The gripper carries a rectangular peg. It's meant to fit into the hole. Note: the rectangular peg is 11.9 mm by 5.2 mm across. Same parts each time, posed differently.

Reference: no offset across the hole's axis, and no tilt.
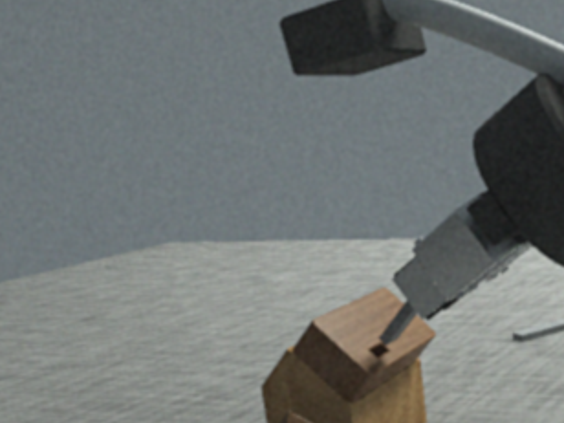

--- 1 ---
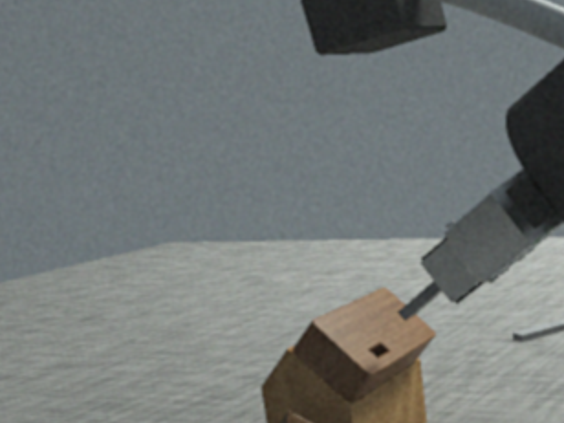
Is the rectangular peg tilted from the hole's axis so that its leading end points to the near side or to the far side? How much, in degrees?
Far side, 3.8 degrees
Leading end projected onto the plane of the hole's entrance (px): [380, 347]

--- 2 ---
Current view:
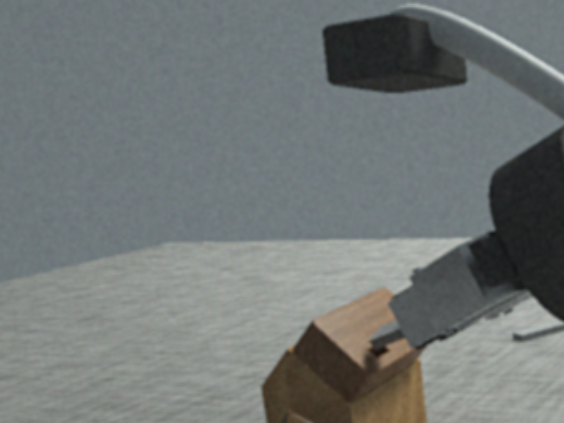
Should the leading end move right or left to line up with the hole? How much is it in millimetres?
Right, 4 mm
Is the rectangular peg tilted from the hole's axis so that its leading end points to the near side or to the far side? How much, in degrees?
Far side, 20.4 degrees
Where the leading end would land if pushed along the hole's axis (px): [371, 345]

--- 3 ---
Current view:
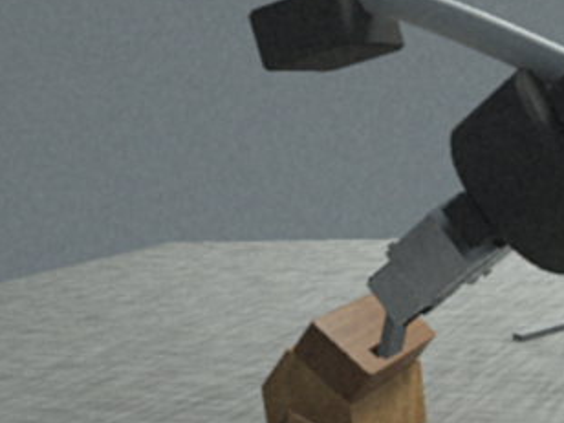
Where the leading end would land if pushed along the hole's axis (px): [378, 368]

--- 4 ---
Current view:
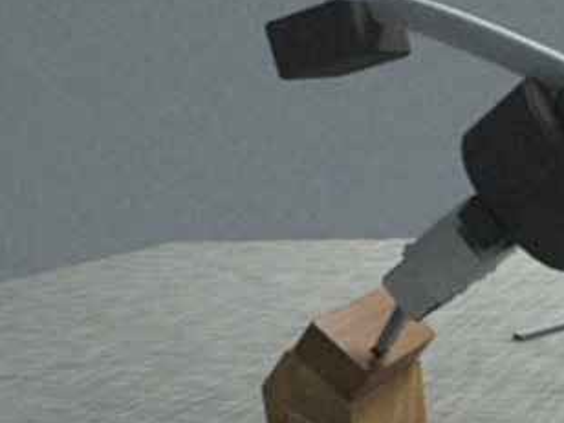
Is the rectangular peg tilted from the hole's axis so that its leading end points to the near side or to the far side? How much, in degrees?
Near side, 4.8 degrees
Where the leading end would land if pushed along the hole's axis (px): [379, 352]

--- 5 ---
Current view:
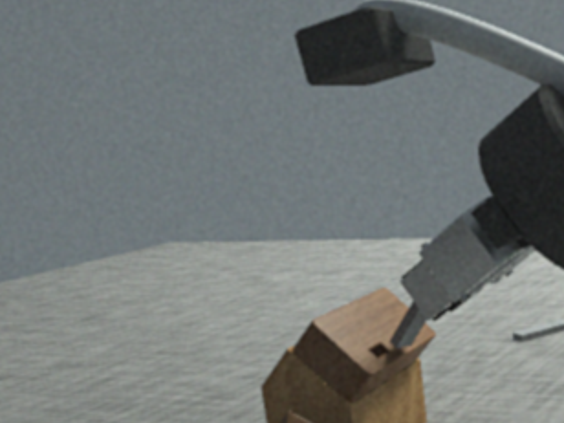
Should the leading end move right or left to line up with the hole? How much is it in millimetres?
Left, 6 mm
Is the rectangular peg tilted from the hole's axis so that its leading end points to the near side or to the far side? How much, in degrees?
Near side, 3.2 degrees
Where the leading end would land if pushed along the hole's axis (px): [397, 347]

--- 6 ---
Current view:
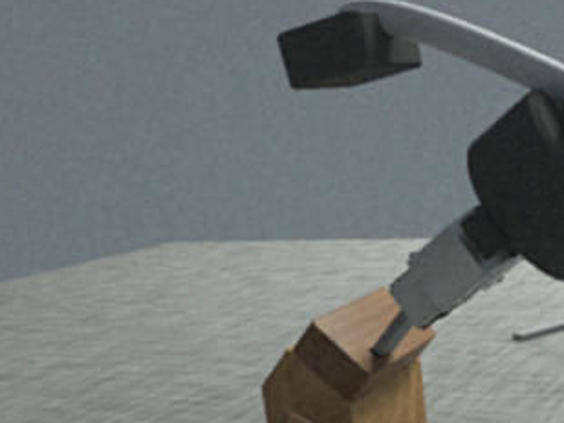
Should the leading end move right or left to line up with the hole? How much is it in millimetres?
Left, 1 mm
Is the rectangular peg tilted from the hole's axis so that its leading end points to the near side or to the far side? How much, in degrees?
Near side, 2.6 degrees
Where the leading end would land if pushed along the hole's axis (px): [382, 349]

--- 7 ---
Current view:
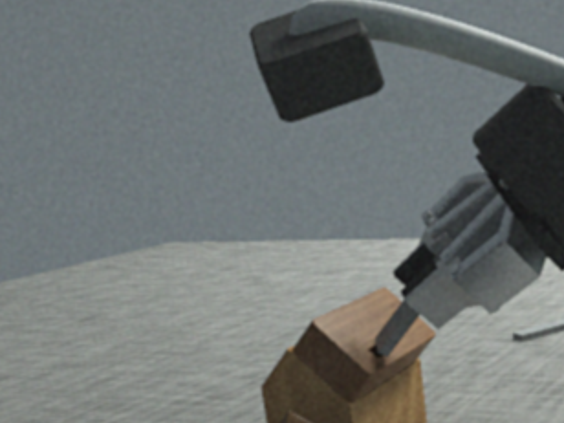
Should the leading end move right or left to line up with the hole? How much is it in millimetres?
0 mm
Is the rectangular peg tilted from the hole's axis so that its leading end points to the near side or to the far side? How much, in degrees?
Near side, 8.5 degrees
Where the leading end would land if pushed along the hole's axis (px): [379, 350]
